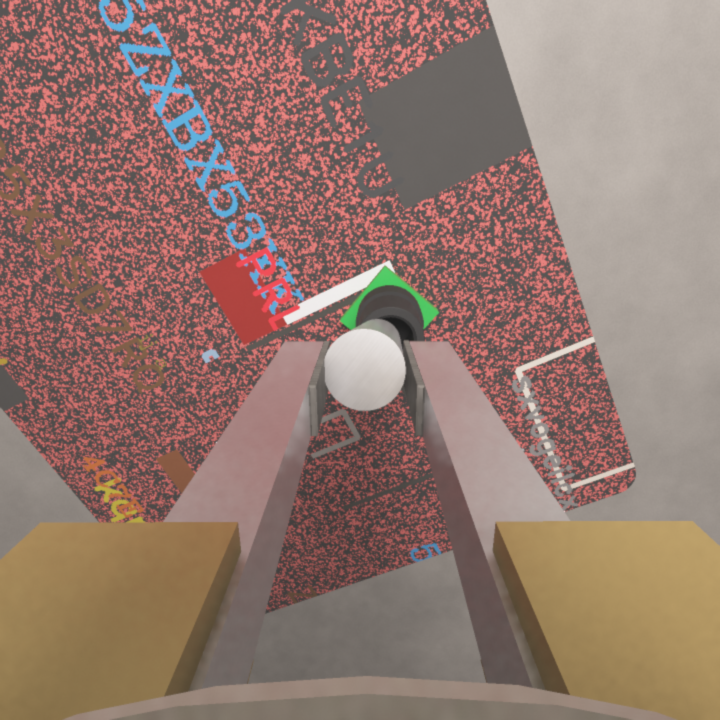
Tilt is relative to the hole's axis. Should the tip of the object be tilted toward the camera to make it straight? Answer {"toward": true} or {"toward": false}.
{"toward": true}
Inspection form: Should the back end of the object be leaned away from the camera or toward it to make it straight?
The back end should be leaned 14° away from the camera.
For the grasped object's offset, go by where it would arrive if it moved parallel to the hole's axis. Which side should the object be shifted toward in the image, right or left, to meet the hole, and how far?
Right, 6.8 mm
